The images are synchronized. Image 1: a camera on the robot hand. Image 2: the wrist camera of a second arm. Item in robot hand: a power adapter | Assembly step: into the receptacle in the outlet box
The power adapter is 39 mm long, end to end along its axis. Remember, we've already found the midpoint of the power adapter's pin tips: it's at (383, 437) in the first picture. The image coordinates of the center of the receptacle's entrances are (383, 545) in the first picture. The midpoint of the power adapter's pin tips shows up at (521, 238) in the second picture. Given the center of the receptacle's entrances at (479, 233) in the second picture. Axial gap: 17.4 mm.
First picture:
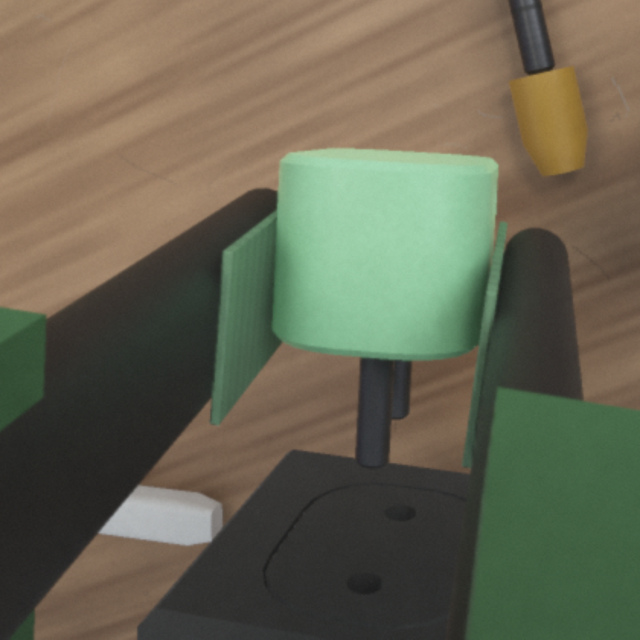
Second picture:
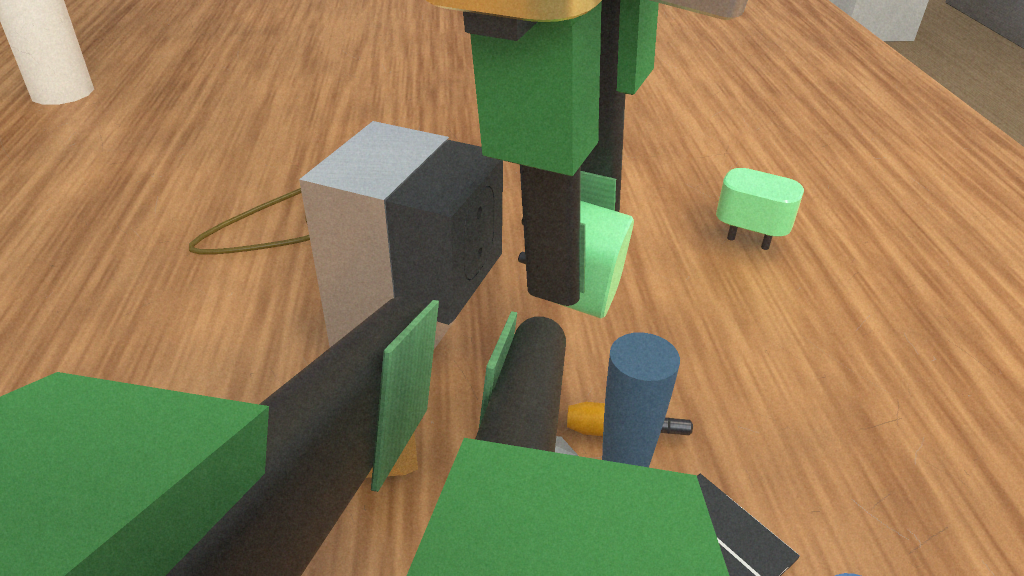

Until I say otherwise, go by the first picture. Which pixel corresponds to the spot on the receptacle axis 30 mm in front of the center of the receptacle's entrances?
(391, 343)
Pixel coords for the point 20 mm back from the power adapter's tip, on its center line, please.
(391, 293)
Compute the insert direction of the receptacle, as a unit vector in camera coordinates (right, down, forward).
[-0.04, 0.99, 0.15]
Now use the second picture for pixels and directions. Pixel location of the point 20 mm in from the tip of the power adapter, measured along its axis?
(571, 254)
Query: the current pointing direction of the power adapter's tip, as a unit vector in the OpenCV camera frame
[-0.92, -0.31, 0.23]
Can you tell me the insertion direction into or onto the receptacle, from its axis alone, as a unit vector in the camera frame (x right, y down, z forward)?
[-0.92, -0.25, 0.29]
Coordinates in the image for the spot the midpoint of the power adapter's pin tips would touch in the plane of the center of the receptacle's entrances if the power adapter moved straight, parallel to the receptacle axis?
(479, 227)
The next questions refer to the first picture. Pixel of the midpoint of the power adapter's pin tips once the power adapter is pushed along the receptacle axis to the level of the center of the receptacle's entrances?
(379, 555)
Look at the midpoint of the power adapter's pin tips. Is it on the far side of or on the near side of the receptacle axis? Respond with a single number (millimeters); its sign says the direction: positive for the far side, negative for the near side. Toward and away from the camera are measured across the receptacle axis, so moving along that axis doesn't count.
-3
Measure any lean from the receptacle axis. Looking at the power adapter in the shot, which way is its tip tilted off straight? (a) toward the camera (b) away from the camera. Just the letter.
a
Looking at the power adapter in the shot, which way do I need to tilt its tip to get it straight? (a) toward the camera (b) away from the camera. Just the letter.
b
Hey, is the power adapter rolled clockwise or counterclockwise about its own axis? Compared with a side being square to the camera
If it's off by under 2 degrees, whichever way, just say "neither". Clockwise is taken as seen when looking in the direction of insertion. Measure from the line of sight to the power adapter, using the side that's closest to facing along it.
Clockwise
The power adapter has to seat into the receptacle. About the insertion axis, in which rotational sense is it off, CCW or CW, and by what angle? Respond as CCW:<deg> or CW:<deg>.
CCW:6
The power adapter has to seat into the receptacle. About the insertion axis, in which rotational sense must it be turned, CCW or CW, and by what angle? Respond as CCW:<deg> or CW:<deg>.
CW:6
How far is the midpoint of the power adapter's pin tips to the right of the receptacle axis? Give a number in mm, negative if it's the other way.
-1
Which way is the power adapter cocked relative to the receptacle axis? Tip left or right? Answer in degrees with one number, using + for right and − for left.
-1
